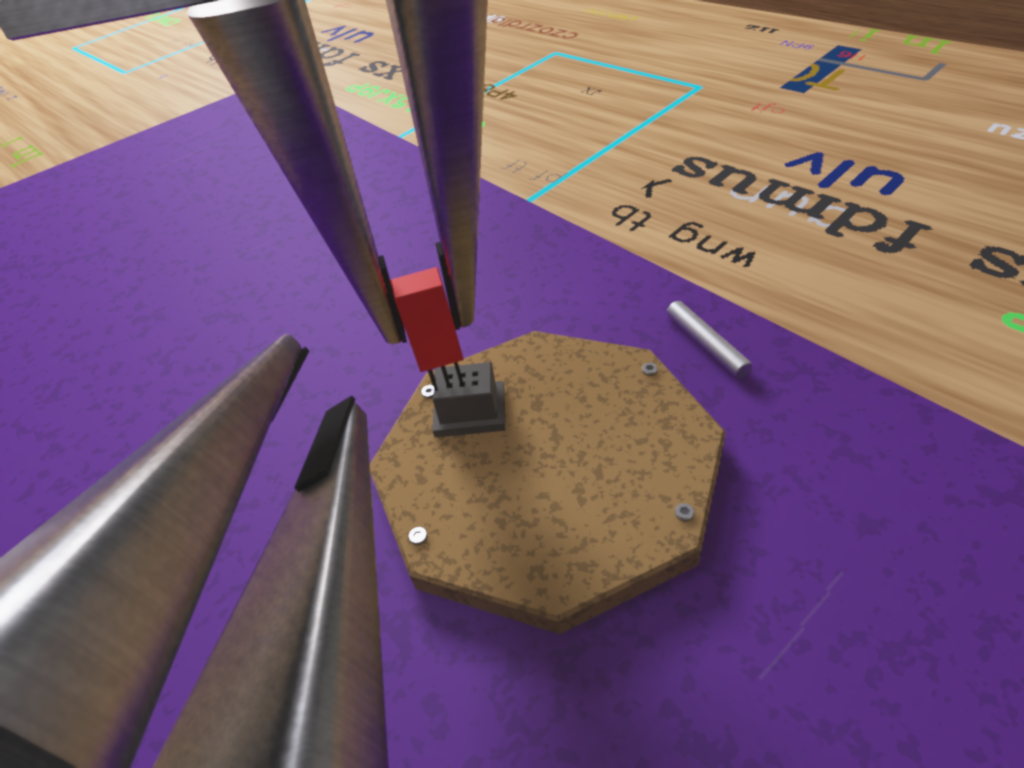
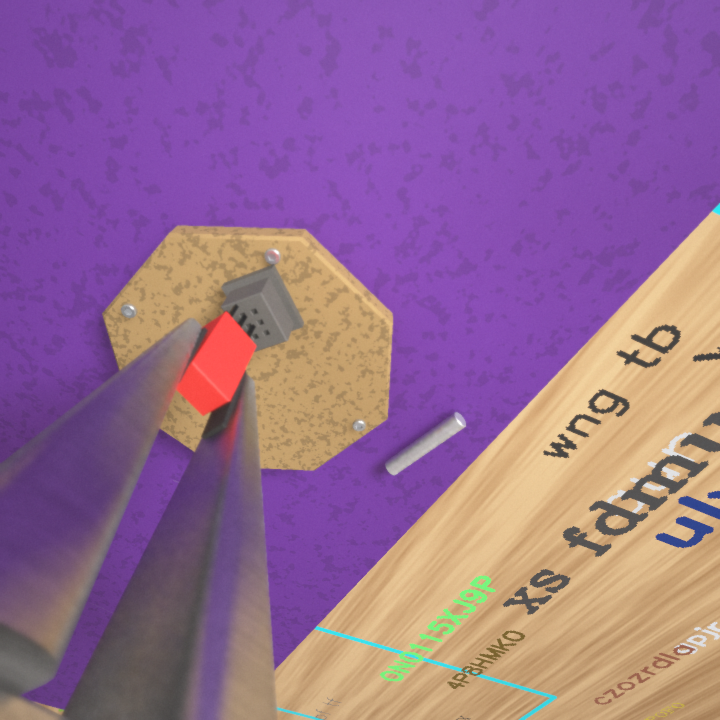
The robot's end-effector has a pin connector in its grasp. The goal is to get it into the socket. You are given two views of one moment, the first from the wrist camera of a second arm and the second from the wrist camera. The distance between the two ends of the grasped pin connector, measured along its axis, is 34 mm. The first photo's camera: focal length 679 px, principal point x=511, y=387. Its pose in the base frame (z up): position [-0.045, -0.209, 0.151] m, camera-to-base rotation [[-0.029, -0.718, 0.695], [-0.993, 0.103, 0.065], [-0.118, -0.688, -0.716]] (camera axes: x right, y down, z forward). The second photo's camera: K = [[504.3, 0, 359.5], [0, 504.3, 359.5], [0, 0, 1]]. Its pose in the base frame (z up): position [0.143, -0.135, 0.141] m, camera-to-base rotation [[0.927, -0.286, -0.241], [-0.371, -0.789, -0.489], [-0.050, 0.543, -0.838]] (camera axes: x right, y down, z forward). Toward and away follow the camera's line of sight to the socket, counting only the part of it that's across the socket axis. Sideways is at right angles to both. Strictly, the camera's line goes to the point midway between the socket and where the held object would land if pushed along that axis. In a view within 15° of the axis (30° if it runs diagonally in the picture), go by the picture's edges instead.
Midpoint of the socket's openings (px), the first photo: x=462, y=379
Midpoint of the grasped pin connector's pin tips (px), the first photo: x=447, y=381
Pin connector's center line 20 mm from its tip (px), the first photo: x=430, y=325
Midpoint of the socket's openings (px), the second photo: x=254, y=324
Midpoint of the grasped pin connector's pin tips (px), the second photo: x=239, y=319
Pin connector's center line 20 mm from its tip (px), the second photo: x=217, y=357
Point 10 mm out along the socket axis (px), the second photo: x=245, y=343
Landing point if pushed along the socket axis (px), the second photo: x=241, y=316
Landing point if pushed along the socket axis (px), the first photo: x=449, y=386
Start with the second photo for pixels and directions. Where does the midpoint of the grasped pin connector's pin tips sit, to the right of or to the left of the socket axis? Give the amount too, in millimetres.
4.1 mm left
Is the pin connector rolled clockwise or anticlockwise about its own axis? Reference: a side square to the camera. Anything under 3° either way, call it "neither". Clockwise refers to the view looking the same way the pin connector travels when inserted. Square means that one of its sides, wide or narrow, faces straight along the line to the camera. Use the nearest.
Clockwise
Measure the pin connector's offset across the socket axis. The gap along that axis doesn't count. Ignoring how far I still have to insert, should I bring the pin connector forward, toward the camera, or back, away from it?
I should bring it back.
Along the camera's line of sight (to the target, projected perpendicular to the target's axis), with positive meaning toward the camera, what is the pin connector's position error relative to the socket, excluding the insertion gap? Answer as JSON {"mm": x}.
{"mm": 0.7}
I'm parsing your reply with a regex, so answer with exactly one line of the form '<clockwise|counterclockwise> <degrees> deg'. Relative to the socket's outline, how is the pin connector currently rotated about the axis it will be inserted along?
counterclockwise 12 deg
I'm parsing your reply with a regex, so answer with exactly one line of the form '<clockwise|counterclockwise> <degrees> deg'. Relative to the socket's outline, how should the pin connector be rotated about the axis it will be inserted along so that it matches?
clockwise 12 deg
